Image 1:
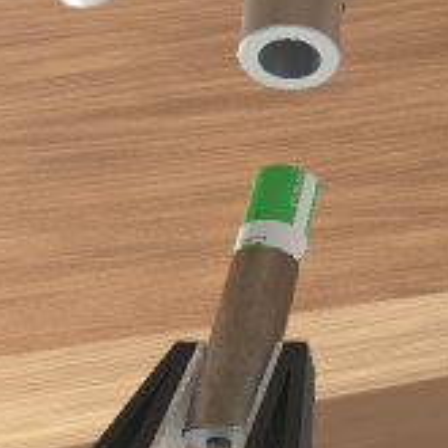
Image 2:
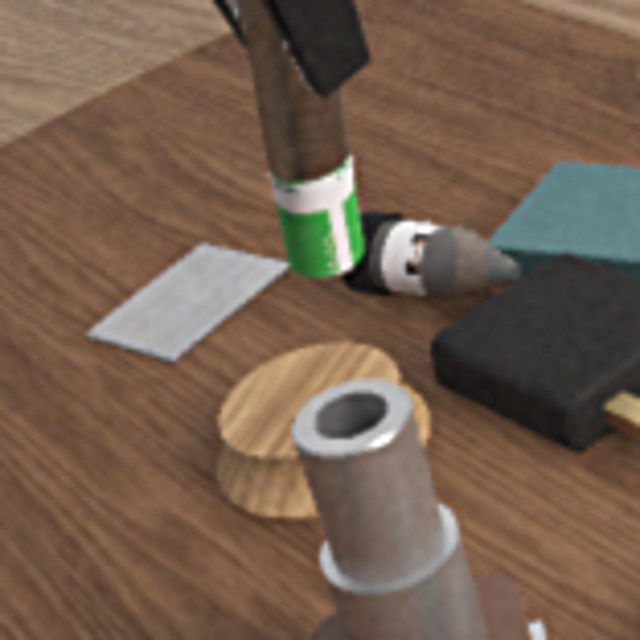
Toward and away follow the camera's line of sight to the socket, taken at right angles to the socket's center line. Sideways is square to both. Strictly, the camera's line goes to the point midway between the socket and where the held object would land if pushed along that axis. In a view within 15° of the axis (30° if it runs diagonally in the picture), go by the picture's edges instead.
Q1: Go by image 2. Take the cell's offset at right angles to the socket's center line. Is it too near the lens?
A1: No

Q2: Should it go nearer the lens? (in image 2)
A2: Yes

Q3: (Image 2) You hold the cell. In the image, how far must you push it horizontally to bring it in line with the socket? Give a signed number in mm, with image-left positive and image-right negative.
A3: +3 mm

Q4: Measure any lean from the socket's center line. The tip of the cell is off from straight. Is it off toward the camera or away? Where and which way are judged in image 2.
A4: away

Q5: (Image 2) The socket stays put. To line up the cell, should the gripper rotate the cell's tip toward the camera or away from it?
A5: Rotate the tip 8.4° toward the camera.

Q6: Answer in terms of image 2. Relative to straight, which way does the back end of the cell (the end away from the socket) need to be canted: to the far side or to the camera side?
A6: Far side

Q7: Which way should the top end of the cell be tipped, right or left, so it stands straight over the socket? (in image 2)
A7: It should be tipped left.

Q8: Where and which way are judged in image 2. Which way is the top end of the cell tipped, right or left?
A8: It's tipped right.

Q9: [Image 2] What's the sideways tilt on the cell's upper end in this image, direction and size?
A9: Right, 3.3°
